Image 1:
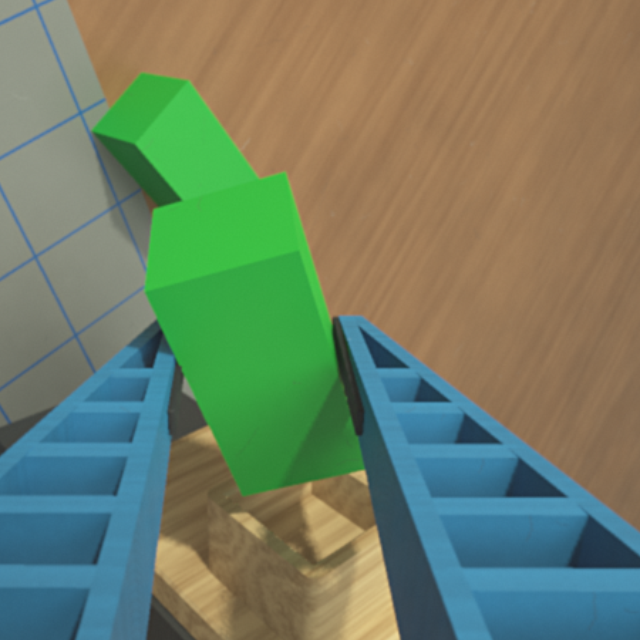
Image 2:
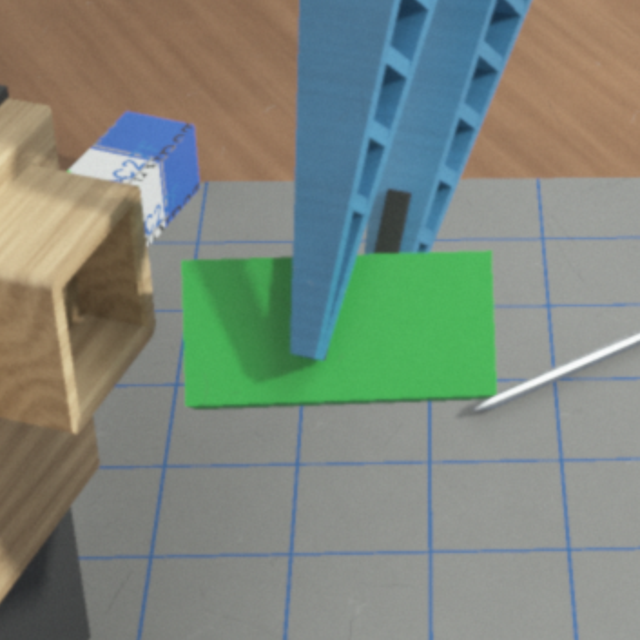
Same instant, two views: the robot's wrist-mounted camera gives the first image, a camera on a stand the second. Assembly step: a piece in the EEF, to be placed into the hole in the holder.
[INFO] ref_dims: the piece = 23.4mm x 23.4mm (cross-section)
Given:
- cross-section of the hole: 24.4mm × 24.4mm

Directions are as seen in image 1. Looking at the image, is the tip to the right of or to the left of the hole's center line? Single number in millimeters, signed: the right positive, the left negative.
-3.5
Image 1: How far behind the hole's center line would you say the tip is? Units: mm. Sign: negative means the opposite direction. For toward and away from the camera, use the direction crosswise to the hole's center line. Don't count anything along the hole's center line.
1.5
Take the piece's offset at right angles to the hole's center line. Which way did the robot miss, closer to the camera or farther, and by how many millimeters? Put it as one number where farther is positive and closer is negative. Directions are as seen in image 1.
+1.5 mm
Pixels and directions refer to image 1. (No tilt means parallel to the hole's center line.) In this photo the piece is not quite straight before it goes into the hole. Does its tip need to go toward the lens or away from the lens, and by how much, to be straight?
Toward the lens, 16°
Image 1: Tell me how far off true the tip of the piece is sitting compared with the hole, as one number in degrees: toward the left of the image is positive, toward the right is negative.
-15°
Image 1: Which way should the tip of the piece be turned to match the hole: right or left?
Left
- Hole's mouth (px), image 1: (313, 499)
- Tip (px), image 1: (298, 434)
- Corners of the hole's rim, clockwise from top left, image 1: (227, 494), (313, 448), (401, 504), (314, 561)
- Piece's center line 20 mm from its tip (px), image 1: (270, 362)
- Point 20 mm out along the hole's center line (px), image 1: (317, 413)
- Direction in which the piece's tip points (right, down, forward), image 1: [0.30, 0.76, 0.57]
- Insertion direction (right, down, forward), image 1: [0.01, 0.92, 0.39]
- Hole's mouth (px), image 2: (107, 308)
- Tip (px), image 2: (189, 337)
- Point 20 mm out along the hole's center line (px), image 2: (218, 331)
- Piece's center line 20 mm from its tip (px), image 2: (311, 333)
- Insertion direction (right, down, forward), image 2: [-0.95, -0.19, 0.23]
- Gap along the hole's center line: 13.9 mm
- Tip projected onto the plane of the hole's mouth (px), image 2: (113, 321)
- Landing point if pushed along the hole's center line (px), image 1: (296, 493)
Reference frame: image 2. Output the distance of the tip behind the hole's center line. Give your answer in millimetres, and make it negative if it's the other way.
3.3
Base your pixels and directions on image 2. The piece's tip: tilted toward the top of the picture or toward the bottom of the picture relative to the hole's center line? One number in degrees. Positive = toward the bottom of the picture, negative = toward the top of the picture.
14
